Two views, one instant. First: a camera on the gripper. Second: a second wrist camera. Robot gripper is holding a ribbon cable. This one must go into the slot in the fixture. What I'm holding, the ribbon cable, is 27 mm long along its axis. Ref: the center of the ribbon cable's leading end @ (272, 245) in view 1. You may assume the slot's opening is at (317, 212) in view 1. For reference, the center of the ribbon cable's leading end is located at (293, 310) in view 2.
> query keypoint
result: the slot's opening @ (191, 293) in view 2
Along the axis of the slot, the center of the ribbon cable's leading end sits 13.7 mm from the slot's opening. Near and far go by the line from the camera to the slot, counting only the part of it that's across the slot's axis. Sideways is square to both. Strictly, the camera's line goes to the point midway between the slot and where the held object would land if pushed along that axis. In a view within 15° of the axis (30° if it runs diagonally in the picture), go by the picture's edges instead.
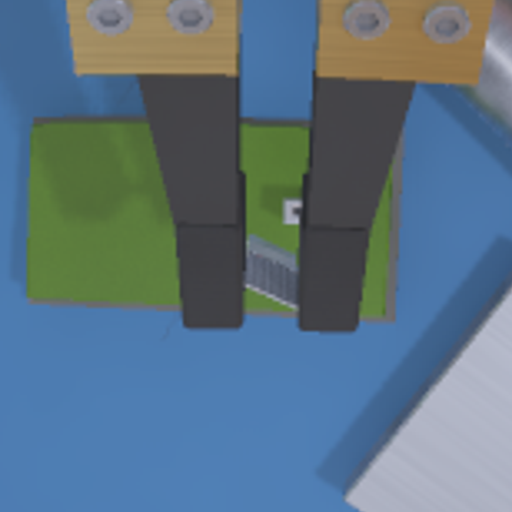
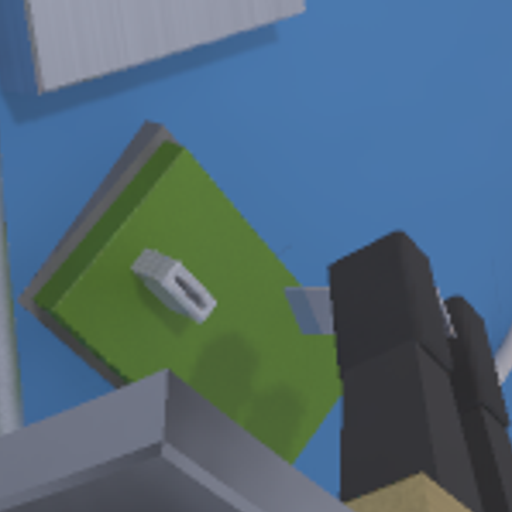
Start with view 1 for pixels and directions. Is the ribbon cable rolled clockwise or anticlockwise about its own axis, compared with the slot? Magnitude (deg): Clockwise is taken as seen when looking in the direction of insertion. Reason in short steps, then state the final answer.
Across its tip, its midline runs from (249, 235) to (295, 256)
Matched to the slot, that would run from (246, 245) to (297, 246)
So it's rolled about 24° clockwise
So: clockwise, 24 degrees
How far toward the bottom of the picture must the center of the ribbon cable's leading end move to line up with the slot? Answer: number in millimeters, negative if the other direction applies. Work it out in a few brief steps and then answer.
Tip at (272, 245), slot at (317, 212)
Gap along the axis ≈ 13.7 mm
Pushed straight in, it lands at (283, 243)
Its miss has a component of 31.0 px toward the bottom of the picture
Scale that way ≈ 5.85 px/mm
Offset = 31.0 / 5.85 = 5.3 mm
So: -5.3
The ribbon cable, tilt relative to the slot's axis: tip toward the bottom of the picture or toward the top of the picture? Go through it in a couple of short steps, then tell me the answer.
Tip at (272, 245)
20 mm back along its center line: (271, 281)
If it were straight, that would be at (251, 250)
The difference has a component of 31.9 px toward the bottom of the picture
At about 7.22 px/mm, that's 31.9 / 7.22 = 4.4 mm
Its back end leans asin(4.4 / 20) = 13° that way, so its tip points toward the top of the picture
So: up
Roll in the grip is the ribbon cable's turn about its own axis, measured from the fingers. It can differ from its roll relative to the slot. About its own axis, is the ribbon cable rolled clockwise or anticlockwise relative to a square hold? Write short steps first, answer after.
Across its tip, its midline runs from (249, 235) to (295, 256)
Square in the fingers, that would run from (246, 245) to (297, 246)
So it's rolled about 24° clockwise
So: clockwise
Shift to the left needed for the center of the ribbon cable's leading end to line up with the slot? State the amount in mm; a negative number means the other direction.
-5.9
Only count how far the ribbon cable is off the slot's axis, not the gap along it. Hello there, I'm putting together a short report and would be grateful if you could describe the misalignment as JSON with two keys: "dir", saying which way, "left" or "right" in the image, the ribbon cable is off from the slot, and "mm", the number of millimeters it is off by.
{"dir": "left", "mm": 5.9}
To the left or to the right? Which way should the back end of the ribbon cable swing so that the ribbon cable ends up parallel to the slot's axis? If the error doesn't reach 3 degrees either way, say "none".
left
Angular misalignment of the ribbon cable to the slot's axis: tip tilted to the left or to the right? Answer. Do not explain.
left
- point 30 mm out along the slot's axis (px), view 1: (297, 211)
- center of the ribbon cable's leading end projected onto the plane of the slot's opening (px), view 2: (231, 285)
